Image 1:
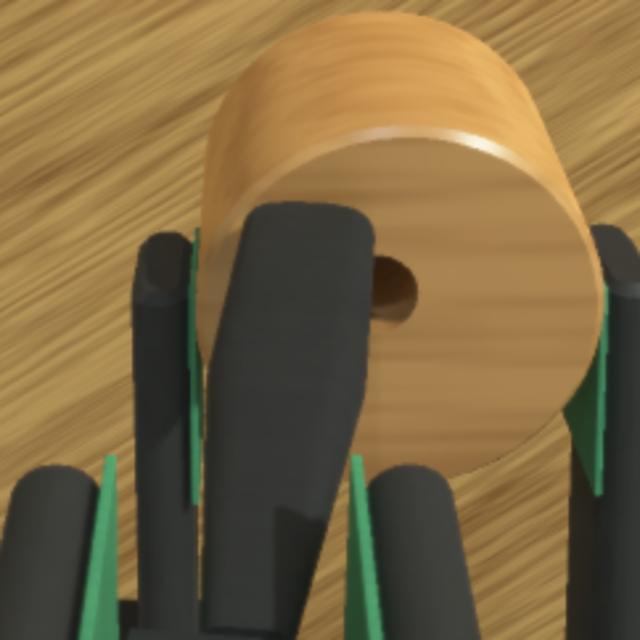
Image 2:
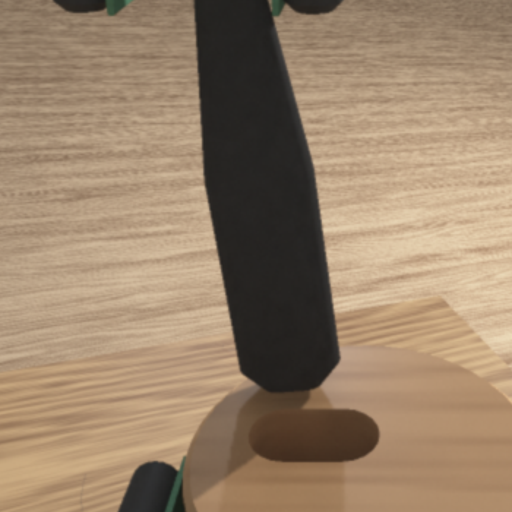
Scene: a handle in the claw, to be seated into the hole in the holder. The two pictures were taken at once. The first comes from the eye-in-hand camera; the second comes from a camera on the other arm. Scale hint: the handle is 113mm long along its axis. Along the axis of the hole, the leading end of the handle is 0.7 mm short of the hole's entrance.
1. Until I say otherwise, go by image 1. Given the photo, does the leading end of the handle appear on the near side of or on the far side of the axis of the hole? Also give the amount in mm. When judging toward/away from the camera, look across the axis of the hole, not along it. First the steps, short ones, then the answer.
Image 1: leading end at (310, 219), hole at (341, 295)
Image 2: leading end at (293, 382), hole at (314, 434)
Let g be the gap along the axis, d the offset away from image 1's camera, and s the offset to the right in image 1
s ≈ -3.0 mm
In image 1 it looks -9.6 mm out along the axis: 0.52 g + 0.85 d + 0.01 s = -9.6
In image 2 it looks 8.2 mm out along the axis: 0.75 g - 0.66 d + 0.01 s = 8.2
Solving: g = 0.7 mm, d = -11.7 mm
Final answer: Near side, 11.7 mm
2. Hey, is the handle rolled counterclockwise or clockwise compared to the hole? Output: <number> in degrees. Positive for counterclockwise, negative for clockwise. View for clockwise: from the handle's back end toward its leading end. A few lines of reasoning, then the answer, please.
Across its leading end, its midline runs from (271, 217) to (349, 221)
Matched to the hole, that would run from (271, 218) to (349, 220)
So it's rolled about 1° clockwise
Final answer: -1
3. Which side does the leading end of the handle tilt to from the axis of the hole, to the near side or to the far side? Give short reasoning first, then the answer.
If it were straight, the handle would be seen about 29° from end-on
It's seen about 27° from end-on
Its back end leans 29 - 27 = 2° to the near side, so its leading end points to the far side
Final answer: Far side
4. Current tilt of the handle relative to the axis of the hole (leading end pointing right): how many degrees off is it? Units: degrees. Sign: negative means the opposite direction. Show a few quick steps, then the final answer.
Leading end at (310, 219)
50 mm back along its center line: (274, 458)
If it were straight, that would be at (331, 478)
The difference has a component of 54.3 px left
At about 10.55 px/mm, that's 54.3 / 10.55 = 5.1 mm
Its back end leans asin(5.1 / 50) = 6° that way, so its leading end points right
Final answer: 6
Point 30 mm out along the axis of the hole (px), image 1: (357, 442)
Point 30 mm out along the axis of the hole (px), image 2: (309, 263)
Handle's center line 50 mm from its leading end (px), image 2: (245, 91)
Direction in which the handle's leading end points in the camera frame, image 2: [0.11, 0.93, 0.35]
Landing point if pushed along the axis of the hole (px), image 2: (293, 385)
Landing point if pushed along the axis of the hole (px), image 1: (310, 217)
